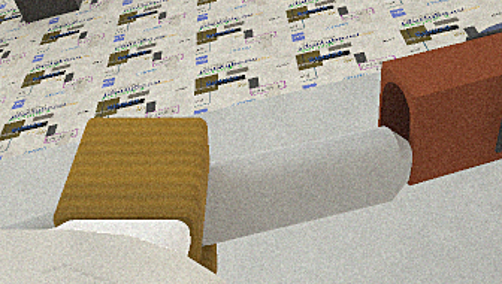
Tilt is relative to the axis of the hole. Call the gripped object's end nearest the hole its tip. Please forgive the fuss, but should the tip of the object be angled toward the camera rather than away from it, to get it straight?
Yes
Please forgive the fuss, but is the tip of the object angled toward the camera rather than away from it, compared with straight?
No
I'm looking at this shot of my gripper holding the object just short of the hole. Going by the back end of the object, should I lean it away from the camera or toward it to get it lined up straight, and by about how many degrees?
Away from the camera, 2.5°
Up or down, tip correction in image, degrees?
Up 3.0°
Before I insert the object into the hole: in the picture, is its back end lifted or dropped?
Lifted
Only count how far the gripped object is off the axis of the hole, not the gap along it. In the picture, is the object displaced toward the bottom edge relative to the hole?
Yes
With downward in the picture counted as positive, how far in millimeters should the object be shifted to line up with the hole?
-7.5 mm
